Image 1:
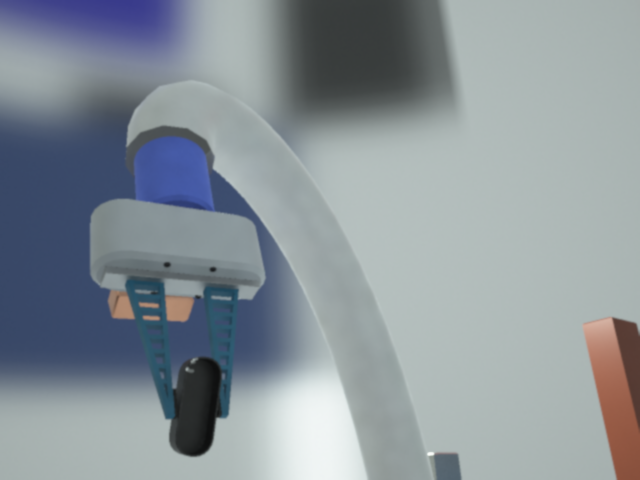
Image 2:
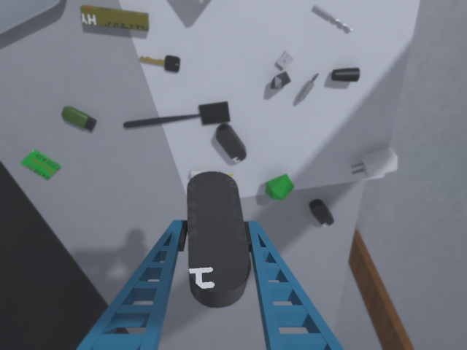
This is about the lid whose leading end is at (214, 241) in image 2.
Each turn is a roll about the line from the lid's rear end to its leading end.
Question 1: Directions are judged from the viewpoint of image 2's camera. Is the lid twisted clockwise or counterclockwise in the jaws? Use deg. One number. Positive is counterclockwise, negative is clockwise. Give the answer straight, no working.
5.9
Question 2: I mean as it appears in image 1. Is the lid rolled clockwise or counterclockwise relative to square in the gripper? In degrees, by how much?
clockwise, 5.9 degrees
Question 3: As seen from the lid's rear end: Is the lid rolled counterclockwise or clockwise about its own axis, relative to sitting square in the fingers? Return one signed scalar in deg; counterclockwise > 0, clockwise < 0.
5.9
